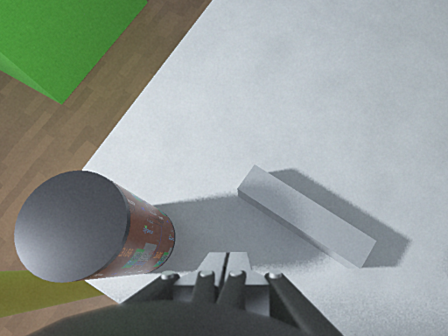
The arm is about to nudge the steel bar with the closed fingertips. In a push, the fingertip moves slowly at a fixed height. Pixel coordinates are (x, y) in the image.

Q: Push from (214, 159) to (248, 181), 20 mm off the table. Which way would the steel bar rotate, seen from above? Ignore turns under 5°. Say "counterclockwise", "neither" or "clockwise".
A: neither
